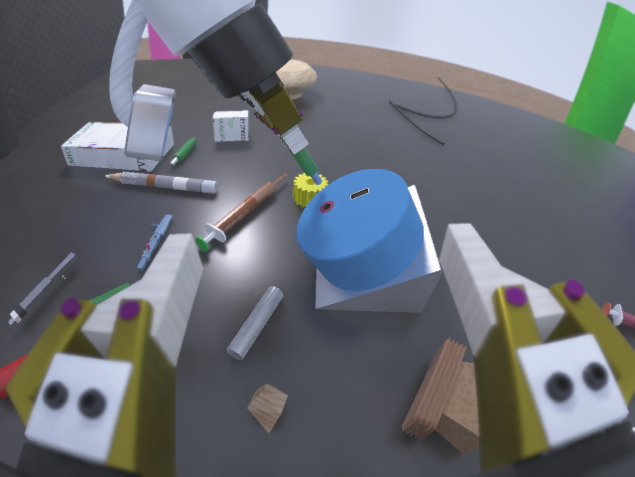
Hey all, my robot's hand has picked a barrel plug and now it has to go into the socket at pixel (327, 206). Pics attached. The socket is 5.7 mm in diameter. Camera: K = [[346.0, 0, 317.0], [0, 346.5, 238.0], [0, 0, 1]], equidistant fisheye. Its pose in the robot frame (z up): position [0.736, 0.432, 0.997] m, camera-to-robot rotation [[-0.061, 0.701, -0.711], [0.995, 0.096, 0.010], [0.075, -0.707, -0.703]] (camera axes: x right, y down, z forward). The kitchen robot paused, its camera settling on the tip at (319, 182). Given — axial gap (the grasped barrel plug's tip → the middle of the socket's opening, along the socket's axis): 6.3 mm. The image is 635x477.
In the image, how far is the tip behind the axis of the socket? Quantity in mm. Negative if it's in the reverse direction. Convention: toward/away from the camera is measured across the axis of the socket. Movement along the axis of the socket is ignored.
20.9
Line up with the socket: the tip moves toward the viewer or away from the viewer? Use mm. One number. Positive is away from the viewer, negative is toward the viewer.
-20.9
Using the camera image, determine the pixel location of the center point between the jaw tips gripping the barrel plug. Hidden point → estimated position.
(296, 144)
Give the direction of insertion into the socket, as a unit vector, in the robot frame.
[-0.02, 0.54, -0.84]
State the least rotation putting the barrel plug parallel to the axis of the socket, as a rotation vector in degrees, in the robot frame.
[0, 0, 0]
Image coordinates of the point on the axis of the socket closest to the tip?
(322, 200)
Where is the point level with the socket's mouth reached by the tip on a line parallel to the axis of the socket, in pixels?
(323, 189)
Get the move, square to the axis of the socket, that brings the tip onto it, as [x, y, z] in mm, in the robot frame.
[21.2, 3.2, 1.4]
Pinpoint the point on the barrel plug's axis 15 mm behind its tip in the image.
(309, 167)
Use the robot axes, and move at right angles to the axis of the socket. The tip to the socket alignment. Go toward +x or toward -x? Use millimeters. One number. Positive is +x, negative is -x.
21.2
